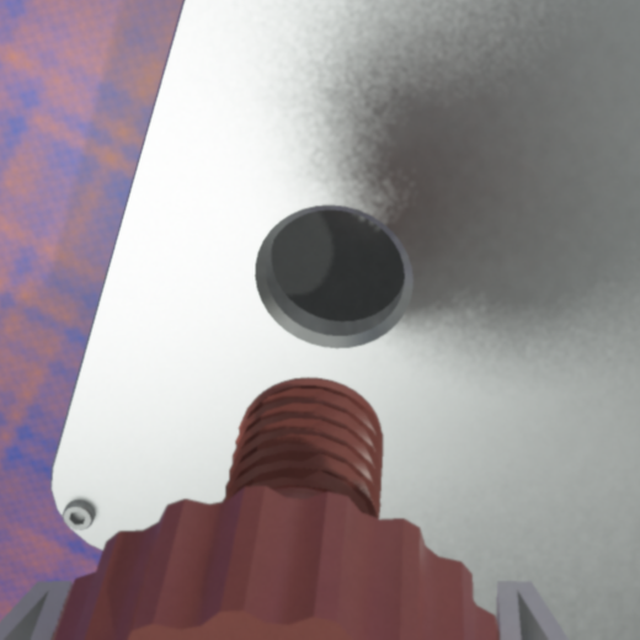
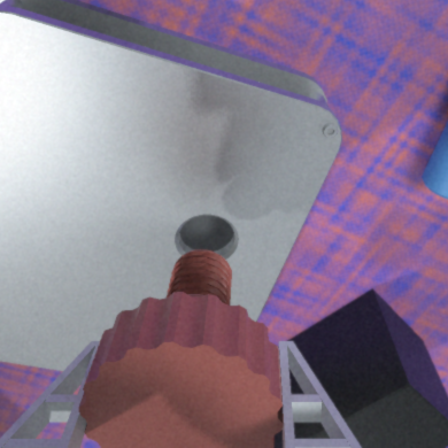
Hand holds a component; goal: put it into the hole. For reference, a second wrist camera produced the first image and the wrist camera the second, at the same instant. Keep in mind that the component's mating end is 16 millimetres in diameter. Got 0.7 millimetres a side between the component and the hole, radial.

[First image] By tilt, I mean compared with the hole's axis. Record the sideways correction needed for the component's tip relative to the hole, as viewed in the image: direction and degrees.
Right, 5°

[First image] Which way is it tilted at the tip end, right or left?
left

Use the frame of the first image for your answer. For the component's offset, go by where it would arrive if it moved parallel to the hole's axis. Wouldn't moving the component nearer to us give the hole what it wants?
Yes

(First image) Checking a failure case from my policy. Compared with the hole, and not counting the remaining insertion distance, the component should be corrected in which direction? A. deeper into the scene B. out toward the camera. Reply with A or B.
B

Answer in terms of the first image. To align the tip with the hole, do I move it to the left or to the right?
left

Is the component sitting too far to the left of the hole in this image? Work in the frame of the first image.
No

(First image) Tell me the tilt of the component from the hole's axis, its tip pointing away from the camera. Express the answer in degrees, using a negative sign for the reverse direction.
-3

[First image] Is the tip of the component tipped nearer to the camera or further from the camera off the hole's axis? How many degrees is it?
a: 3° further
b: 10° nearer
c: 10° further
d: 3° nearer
d
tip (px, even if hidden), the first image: (312, 432)
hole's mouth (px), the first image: (333, 278)
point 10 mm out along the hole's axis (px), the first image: (320, 316)
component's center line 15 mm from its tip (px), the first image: (299, 528)
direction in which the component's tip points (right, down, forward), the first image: [0.00, -0.44, 0.90]
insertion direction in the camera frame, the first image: [0.07, -0.37, 0.93]
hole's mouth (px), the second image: (206, 240)
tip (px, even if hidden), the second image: (202, 272)
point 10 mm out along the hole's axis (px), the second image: (206, 261)
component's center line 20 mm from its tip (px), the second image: (194, 325)
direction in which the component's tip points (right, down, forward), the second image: [0.00, -0.44, 0.90]
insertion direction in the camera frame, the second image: [-0.07, -0.51, 0.86]
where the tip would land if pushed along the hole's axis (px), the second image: (203, 221)
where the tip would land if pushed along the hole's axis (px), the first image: (341, 330)

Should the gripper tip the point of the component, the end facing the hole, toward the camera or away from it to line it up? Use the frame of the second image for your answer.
Toward the camera

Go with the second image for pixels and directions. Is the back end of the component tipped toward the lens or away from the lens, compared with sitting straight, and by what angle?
Toward the lens, 4°

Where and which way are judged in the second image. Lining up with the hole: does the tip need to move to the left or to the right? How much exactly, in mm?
1.2 mm right

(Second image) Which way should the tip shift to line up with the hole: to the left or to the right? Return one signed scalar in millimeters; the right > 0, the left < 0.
1.2

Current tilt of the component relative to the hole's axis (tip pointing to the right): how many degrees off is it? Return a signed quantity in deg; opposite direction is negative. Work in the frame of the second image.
4

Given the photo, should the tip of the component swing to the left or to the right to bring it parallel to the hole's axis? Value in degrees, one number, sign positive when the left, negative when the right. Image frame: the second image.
4
